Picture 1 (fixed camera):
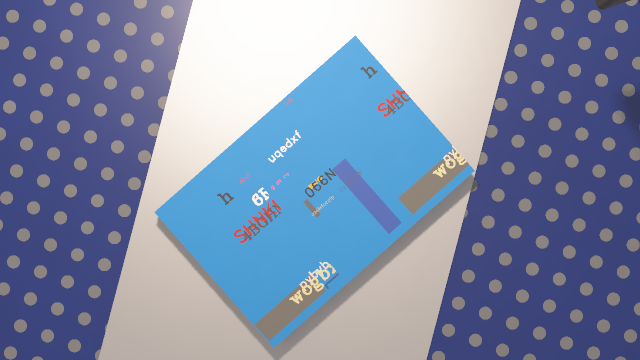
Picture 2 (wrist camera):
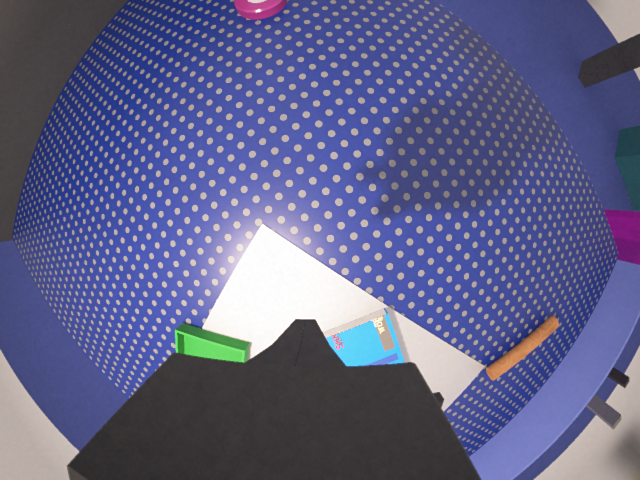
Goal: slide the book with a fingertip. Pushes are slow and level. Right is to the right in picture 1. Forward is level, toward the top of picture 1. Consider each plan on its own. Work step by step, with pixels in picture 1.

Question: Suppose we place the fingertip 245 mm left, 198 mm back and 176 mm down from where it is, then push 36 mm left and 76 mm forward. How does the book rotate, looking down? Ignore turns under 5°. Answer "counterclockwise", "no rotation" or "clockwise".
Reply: Center of mass: (314, 191)
Path: (194, 272) to (148, 174)
Looking along the push, its line passes 111 mm left of the center of mass.
Pushing on the left turns it clockwise.
Answer: clockwise

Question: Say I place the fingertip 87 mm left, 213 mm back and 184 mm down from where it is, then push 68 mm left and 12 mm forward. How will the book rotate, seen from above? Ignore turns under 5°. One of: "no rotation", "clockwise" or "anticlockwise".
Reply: Center of mass: (314, 191)
Path: (397, 290) to (310, 275)
Looking along the push, its line passes 65 mm left of the center of mass.
Pushing on the left turns it clockwise.
Answer: clockwise
